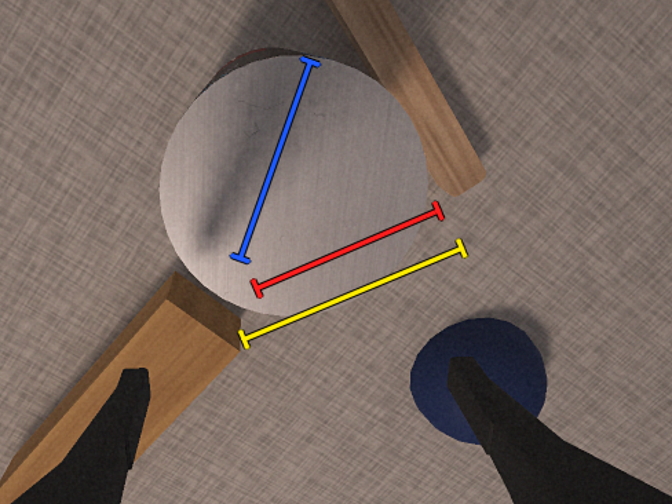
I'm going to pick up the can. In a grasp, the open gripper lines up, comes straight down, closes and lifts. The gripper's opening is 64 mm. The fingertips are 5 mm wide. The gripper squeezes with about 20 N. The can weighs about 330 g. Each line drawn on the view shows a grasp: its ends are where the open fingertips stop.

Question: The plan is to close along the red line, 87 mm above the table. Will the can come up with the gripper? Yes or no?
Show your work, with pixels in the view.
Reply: Open fingertips: (256, 288) and (438, 210)
Way in: clear.
The fingers overlap it by 35 mm from their tips.
They only catch its edge, so the first finger pushes it aside.
Answer: No
